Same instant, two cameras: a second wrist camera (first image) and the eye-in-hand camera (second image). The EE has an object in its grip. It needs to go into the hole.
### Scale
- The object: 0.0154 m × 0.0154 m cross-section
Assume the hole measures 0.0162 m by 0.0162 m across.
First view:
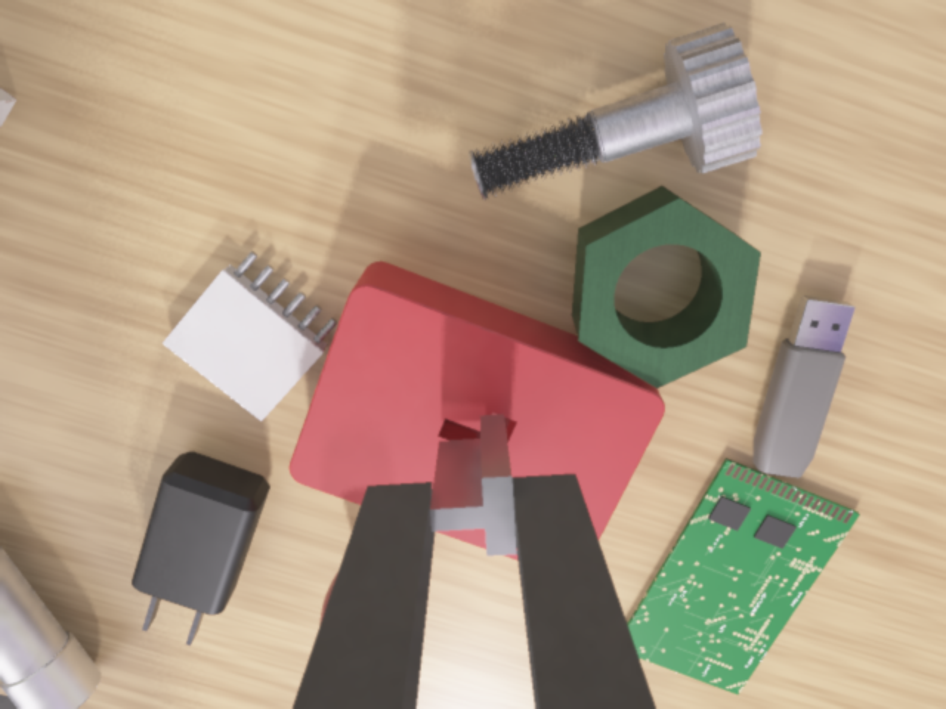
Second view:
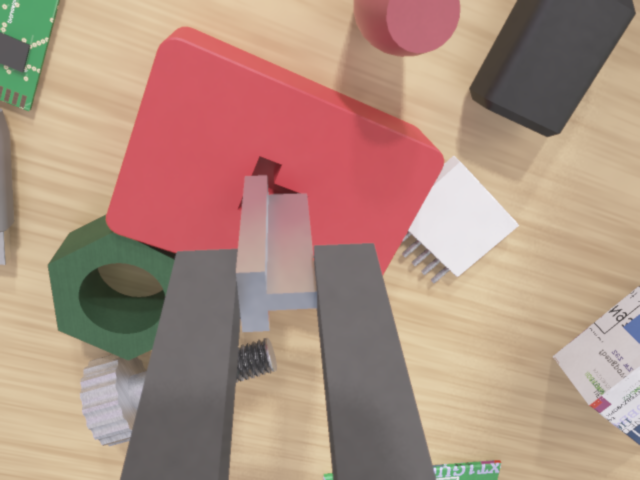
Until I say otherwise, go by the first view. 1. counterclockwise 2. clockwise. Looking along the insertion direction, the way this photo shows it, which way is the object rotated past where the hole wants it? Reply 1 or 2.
1
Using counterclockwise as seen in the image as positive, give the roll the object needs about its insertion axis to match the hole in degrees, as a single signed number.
-25
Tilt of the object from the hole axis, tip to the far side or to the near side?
far side
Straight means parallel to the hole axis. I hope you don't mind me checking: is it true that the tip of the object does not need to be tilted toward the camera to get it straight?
No
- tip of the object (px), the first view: (472,448)
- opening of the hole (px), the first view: (473,439)
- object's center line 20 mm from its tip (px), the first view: (472,479)
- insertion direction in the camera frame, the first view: [0.03, -0.34, 0.94]
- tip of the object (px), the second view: (277,201)
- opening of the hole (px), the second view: (276,193)
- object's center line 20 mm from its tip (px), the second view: (277,246)
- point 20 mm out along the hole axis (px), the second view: (279,226)
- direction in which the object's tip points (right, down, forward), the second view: [-0.07, -0.56, 0.83]
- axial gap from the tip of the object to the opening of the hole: 5.1 mm
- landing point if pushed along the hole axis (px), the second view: (276,194)
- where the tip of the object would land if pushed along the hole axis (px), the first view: (473,438)
